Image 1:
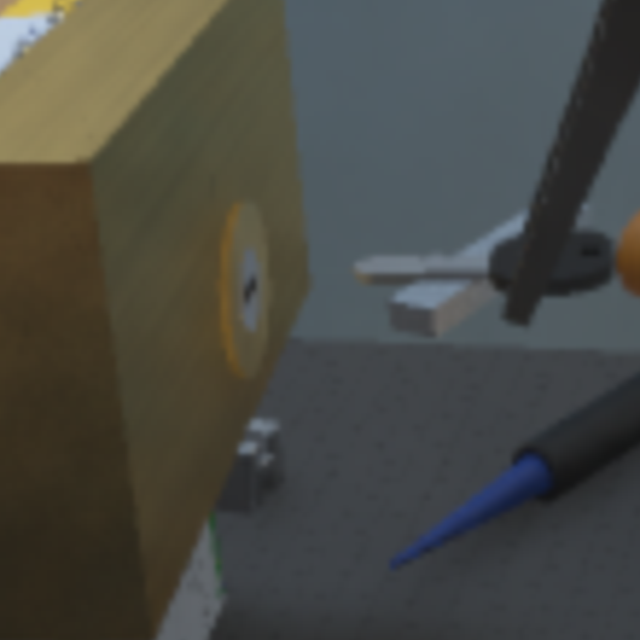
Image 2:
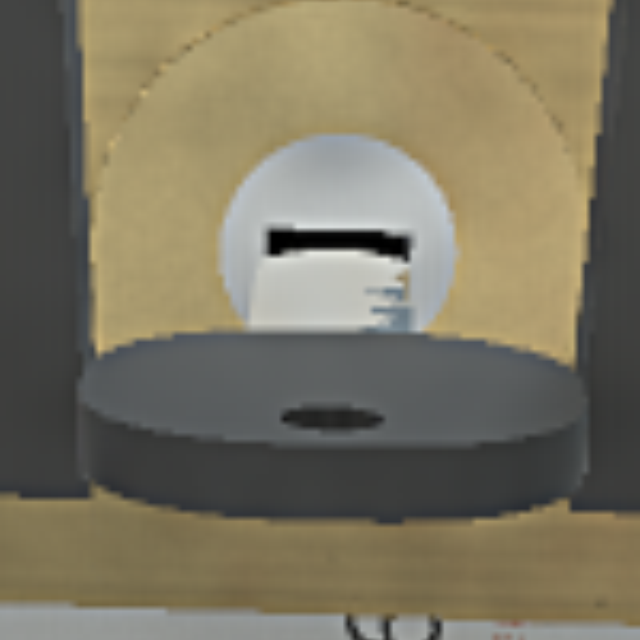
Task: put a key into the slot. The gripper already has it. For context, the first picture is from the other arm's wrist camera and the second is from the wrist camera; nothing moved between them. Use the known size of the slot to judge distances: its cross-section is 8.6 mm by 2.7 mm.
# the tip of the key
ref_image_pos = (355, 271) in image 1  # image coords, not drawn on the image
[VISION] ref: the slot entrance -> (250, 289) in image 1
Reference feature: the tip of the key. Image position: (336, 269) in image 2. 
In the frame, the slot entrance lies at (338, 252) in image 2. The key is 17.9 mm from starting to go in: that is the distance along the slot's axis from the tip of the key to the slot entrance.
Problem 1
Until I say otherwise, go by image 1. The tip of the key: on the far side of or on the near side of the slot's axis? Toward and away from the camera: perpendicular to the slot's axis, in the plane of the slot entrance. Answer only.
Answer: near side
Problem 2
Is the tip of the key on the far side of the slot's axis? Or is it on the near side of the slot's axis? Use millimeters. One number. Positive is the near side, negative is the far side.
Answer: 1.5
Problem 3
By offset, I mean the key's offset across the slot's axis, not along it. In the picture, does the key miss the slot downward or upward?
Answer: It misses upward in the picture.
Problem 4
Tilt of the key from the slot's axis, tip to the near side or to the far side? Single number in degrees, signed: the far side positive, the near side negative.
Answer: 1.5
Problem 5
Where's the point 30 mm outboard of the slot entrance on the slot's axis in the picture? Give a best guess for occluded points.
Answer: (429, 285)
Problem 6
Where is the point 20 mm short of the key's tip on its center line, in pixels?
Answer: (475, 265)
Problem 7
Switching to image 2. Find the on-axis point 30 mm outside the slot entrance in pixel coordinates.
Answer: (343, 383)
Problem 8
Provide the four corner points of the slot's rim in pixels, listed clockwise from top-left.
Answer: (265, 227), (412, 232), (409, 277), (264, 272)
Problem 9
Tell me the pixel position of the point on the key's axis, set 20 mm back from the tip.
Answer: (333, 351)
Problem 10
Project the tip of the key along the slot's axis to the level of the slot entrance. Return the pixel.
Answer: (333, 202)
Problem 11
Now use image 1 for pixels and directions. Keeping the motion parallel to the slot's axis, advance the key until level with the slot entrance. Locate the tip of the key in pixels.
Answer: (247, 273)
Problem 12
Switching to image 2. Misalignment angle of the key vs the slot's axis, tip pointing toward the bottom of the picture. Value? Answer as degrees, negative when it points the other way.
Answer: 1.8
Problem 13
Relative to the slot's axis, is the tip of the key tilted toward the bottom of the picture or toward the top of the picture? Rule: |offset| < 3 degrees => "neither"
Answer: neither
